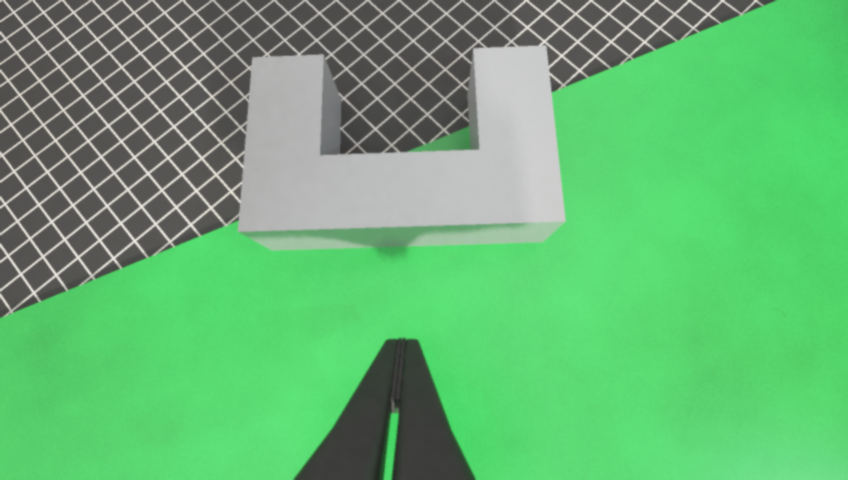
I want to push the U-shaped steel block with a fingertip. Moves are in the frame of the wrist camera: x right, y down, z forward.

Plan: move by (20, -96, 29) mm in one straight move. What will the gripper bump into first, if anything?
The U-shaped steel block
